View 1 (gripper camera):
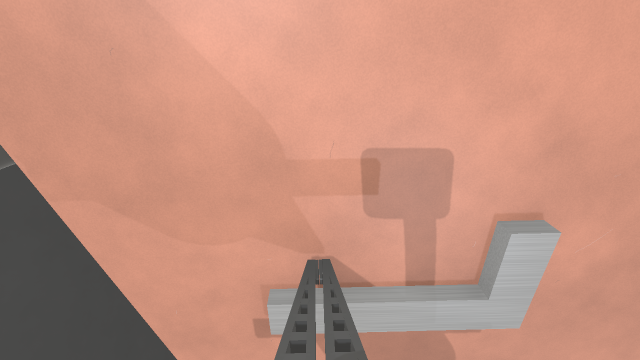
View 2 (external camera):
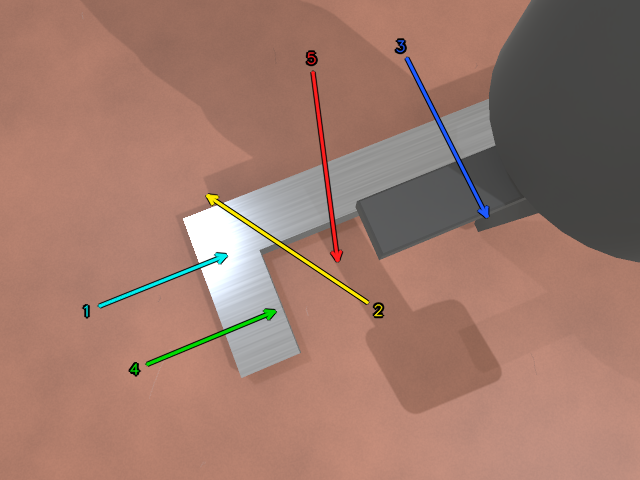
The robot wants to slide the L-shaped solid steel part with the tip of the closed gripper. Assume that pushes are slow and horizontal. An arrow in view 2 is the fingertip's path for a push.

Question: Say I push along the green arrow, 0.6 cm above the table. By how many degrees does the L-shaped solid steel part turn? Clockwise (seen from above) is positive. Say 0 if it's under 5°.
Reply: -8

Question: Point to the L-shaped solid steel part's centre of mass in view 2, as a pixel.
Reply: [333, 212]
